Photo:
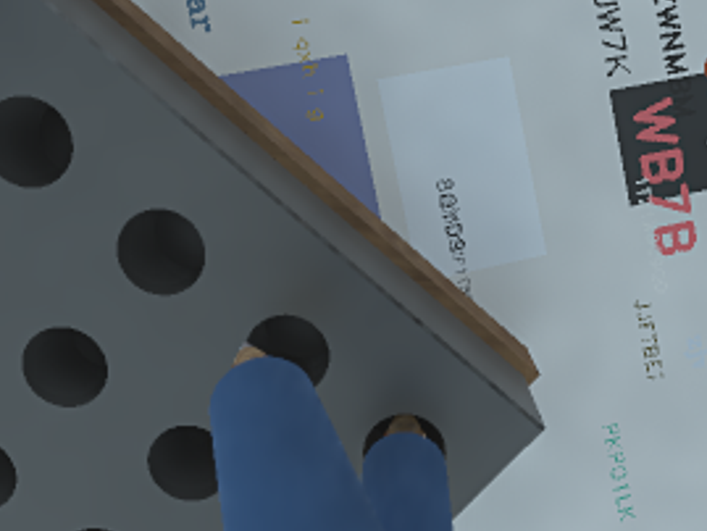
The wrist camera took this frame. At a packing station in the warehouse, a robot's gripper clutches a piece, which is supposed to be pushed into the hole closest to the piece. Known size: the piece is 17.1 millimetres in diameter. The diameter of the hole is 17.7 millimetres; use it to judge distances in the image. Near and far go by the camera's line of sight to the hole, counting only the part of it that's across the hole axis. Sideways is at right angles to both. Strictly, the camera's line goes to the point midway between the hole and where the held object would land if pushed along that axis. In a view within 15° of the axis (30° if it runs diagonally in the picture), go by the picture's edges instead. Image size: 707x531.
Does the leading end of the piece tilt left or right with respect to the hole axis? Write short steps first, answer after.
Leading end at (245, 346)
50 mm back along its center line: (279, 458)
If it were straight, that would be at (168, 468)
The difference has a component of 93.3 px right
At about 7.35 px/mm, that's 93.3 / 7.35 = 12.7 mm
Its rear end leans asin(12.7 / 50) = 15° that way, so its leading end points left
Answer: left

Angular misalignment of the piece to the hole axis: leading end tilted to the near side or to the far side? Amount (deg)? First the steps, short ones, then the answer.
Leading end at (245, 346)
50 mm back along its center line: (279, 458)
If it were straight, that would be at (168, 468)
The difference has a component of 49.5 px to the near side
At about 6.67 px/mm, that's 49.5 / 6.67 = 7.4 mm
Its rear end leans asin(7.4 / 50) = 9° that way, so its leading end points to the far side
Answer: far side, 9°
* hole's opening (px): (286, 355)
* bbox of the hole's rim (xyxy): [243, 314, 329, 395]
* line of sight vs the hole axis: 22°
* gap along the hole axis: 3.6 mm
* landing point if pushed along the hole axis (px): (249, 341)
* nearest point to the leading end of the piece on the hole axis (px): (284, 361)
